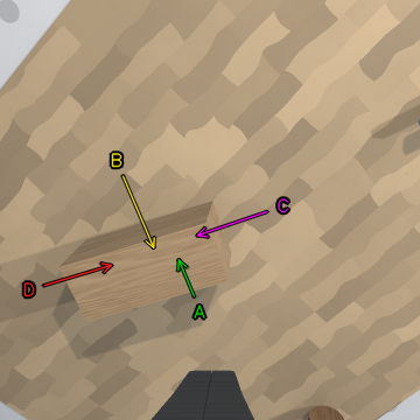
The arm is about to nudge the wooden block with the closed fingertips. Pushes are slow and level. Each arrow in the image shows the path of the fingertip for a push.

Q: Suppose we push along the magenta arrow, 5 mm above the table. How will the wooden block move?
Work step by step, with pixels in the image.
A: The push goes from (267, 211) to (197, 235).
In the image, it goes mostly left.
The center of mass is at (152, 259). Projected to the push's height, it's at (157, 248).
The push's line passes through the center of mass.
Pushing left, through the center of mass, slides it with almost no turn.
Answer: It slides along with almost no turn.
